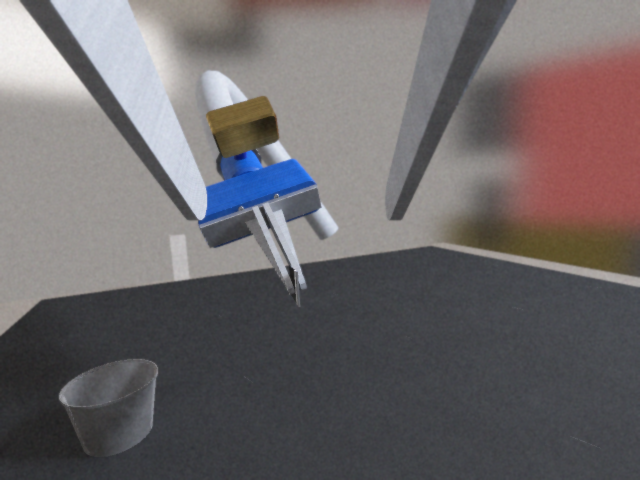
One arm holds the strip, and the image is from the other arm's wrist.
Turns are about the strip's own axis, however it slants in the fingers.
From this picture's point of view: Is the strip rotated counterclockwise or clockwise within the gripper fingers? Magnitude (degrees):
Clockwise, 16°

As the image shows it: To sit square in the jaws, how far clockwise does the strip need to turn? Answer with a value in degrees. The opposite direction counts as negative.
-16

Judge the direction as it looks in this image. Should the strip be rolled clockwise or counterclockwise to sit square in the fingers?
Counterclockwise
